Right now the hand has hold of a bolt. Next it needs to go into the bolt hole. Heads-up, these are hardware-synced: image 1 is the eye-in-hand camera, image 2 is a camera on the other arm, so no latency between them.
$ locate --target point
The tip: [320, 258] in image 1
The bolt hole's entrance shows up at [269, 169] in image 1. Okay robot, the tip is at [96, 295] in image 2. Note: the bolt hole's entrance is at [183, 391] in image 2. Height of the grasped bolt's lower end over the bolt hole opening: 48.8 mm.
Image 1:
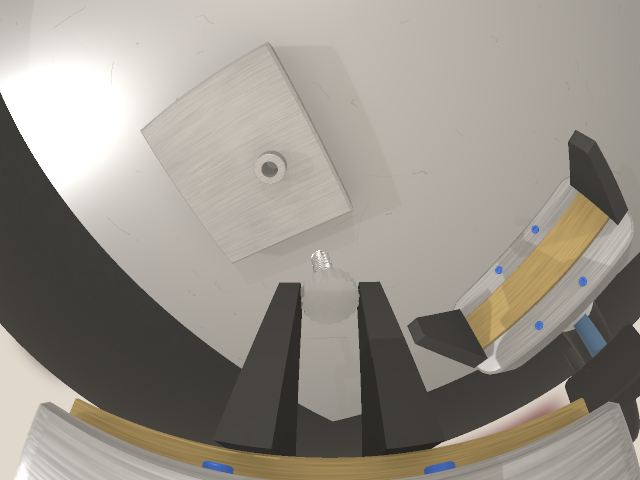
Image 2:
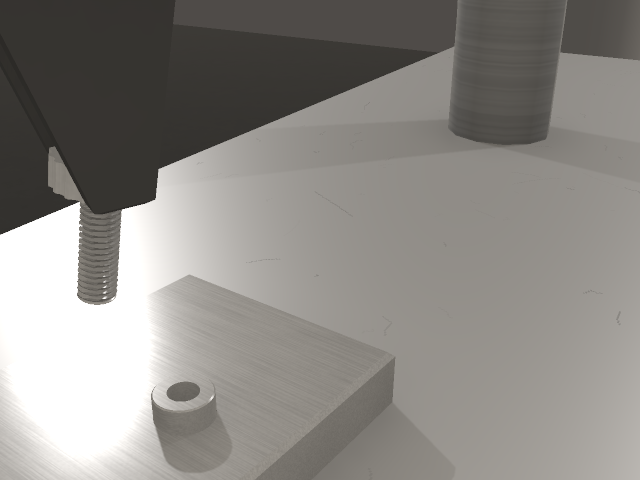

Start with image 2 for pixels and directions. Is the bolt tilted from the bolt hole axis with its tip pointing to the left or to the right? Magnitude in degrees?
left, 9°
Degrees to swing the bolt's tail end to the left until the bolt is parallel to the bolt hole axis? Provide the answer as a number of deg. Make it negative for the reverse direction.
9
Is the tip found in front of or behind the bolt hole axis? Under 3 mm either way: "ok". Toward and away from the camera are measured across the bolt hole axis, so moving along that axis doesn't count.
in front
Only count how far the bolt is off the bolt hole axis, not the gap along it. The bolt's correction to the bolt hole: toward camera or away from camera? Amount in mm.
Away from camera, 30.7 mm.
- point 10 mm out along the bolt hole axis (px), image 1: [266, 175]
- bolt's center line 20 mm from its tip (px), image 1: [326, 284]
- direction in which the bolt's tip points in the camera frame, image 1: [-0.11, -0.41, 0.91]
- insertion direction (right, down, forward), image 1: [-0.02, -0.53, 0.85]
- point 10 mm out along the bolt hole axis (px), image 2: [180, 360]
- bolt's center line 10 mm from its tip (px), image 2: [98, 251]
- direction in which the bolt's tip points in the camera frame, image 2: [-0.17, 0.89, 0.42]
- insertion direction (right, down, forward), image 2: [-0.01, 0.91, 0.42]
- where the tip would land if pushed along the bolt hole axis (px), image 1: [318, 208]
